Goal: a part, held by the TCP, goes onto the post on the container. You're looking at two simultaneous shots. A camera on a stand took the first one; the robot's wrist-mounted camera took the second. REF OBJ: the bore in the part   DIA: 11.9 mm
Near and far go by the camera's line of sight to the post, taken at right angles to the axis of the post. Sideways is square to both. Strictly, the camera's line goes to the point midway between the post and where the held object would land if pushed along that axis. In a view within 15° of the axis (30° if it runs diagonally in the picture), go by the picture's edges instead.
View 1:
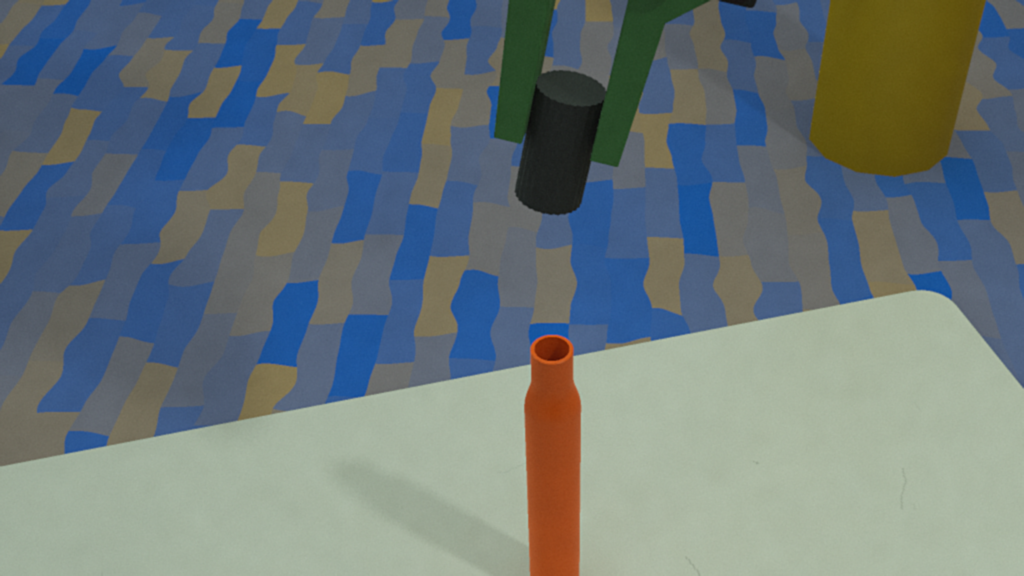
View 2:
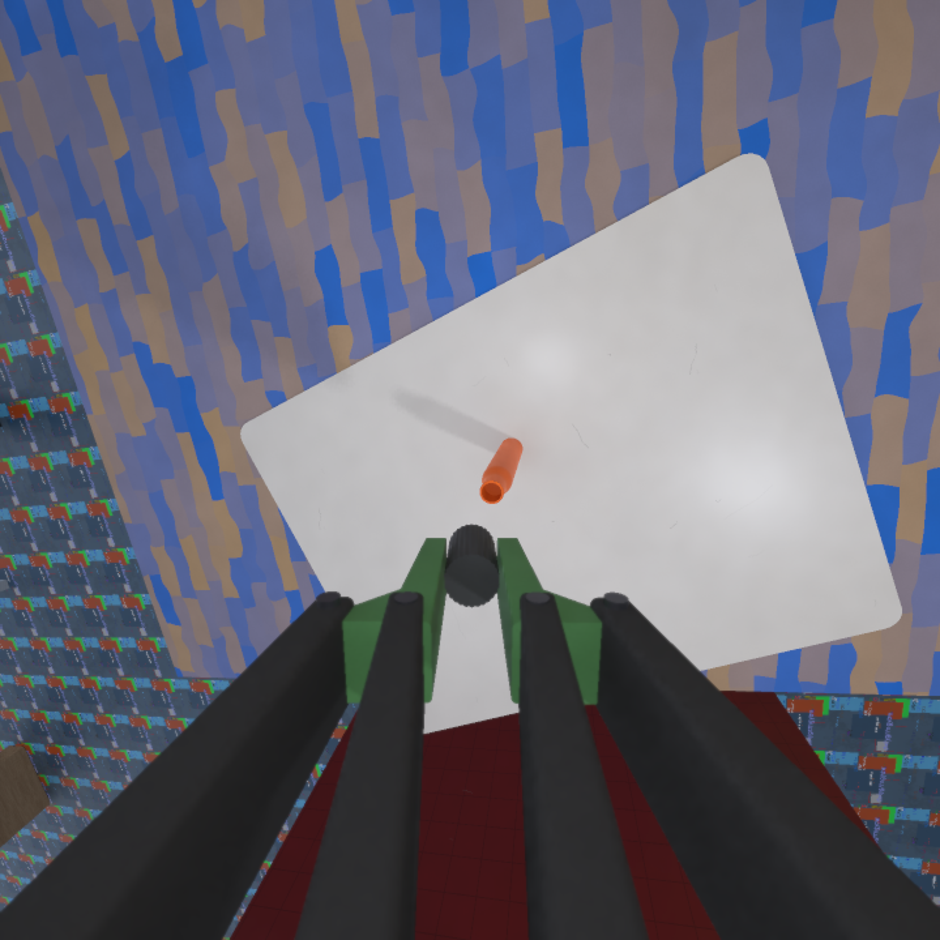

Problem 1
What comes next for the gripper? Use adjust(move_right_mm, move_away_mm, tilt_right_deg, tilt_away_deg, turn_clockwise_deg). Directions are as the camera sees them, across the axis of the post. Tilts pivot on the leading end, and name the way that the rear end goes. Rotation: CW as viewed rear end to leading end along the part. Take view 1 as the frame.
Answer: adjust(0.4, 3.3, -11, -3, 0)
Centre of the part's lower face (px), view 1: (548, 195)
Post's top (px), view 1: (551, 348)
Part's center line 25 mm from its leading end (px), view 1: (568, 100)
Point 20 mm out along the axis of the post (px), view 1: (551, 290)
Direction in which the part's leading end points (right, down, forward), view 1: [-0.16, 0.78, 0.61]
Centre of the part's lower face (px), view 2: (471, 546)
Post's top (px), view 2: (491, 492)
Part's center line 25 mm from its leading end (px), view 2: (471, 576)
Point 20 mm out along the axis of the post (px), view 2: (485, 506)
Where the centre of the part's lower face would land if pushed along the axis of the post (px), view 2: (491, 499)
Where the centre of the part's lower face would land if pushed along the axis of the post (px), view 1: (550, 357)
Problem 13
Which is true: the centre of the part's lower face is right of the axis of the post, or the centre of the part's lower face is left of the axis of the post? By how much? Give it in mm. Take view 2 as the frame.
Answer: Right, 1 mm
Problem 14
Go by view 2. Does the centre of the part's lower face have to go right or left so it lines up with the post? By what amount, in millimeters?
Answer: Left, 1 mm
